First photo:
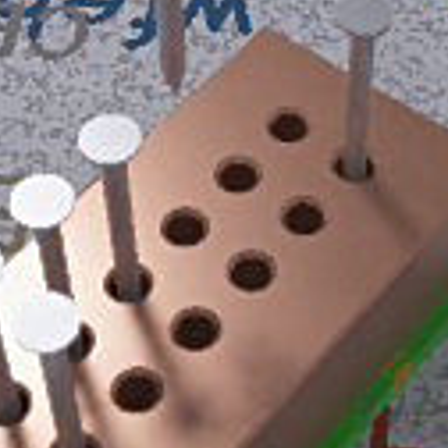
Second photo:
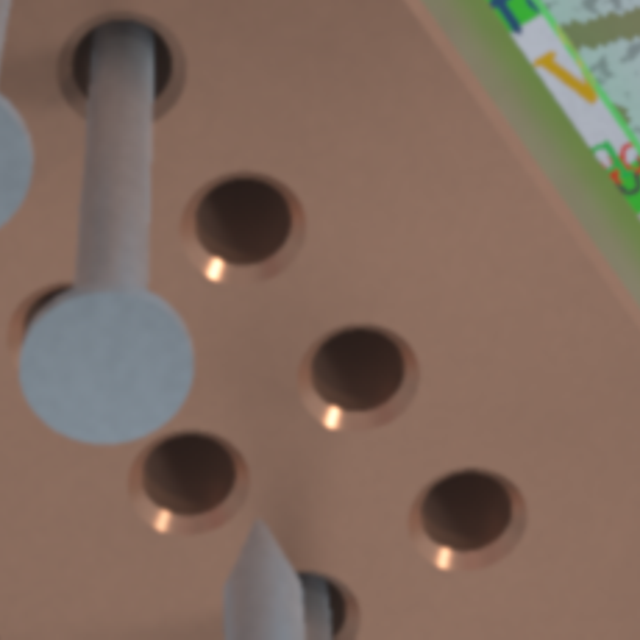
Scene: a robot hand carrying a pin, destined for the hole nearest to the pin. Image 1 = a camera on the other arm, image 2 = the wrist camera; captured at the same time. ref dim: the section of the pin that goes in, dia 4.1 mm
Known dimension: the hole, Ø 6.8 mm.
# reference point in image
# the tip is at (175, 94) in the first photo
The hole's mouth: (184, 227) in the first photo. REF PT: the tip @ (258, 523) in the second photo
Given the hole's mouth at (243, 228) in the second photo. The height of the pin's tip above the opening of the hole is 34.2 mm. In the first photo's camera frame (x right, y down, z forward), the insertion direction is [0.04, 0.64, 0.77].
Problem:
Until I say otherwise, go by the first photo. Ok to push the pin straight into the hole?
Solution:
Yes. It's lined up and straight, so slide it straight in.
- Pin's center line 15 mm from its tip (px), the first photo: (170, 26)
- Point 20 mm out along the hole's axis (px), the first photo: (179, 153)
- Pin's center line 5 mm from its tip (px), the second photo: (261, 578)
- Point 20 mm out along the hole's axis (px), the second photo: (251, 384)
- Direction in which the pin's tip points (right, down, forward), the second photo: [-0.09, -0.31, 0.95]
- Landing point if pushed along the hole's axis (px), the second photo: (243, 230)
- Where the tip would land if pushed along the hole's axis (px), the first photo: (185, 226)
